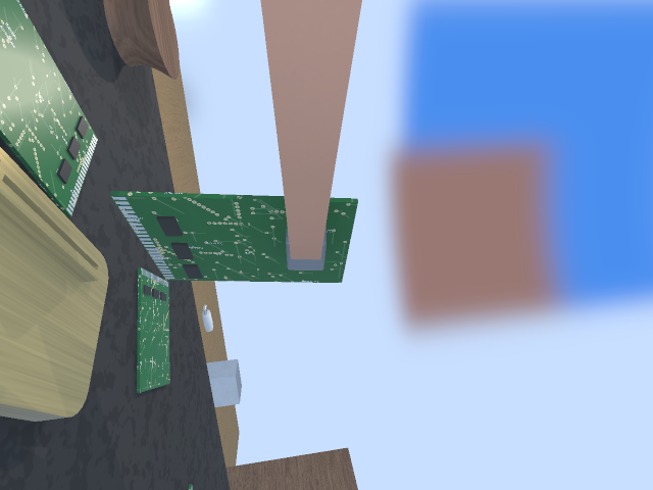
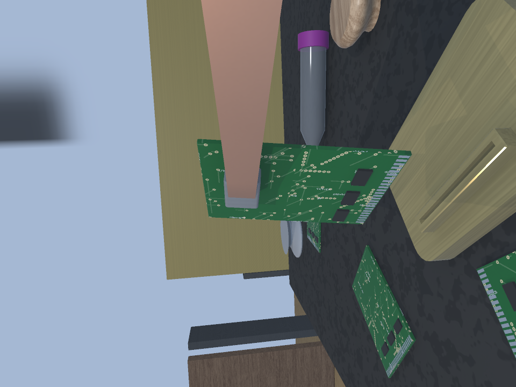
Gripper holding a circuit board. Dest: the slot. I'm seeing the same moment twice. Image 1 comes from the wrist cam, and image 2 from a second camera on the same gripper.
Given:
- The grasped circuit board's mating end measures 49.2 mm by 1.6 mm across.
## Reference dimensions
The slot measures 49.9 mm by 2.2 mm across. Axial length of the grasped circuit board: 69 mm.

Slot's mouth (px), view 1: [59, 231]
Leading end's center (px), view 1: [142, 242]
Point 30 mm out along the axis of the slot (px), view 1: [158, 223]
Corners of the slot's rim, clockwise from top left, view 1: [4, 174], [98, 265], [97, 270], [2, 180]
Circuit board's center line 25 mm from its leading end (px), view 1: [218, 244]
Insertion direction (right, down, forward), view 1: [-0.99, 0.09, -0.13]
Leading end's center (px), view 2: [383, 193]
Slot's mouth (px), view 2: [450, 189]
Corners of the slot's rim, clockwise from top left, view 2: [491, 140], [495, 145], [421, 224], [419, 219]
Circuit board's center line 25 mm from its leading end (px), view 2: [319, 190]
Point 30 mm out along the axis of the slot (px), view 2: [375, 193]
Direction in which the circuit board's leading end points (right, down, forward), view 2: [1.00, 0.05, 0.05]
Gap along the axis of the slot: 24 mm
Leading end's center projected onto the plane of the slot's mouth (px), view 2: [439, 190]
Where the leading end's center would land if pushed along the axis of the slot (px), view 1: [66, 249]

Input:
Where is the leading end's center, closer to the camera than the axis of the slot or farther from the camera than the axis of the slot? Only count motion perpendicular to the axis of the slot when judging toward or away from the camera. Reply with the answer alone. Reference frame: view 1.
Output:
Farther

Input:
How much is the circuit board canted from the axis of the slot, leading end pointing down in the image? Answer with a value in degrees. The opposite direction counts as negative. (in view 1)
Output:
-6

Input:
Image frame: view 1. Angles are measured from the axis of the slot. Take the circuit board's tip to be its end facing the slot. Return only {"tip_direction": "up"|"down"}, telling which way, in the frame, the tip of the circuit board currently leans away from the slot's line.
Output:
{"tip_direction": "up"}

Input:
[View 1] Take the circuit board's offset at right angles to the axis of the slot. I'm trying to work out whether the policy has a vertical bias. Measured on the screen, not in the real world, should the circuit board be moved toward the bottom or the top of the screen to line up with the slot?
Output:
Top

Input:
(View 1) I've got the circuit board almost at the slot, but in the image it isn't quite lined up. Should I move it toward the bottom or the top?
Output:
top

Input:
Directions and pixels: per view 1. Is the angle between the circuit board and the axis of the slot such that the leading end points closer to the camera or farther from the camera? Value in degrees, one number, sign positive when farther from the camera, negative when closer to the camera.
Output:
+4

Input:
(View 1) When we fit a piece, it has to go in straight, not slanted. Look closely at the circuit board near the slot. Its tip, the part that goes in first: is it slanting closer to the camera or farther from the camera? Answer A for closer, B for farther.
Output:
B

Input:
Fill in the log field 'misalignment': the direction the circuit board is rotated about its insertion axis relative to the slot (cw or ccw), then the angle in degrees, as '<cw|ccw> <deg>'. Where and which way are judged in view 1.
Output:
cw 2
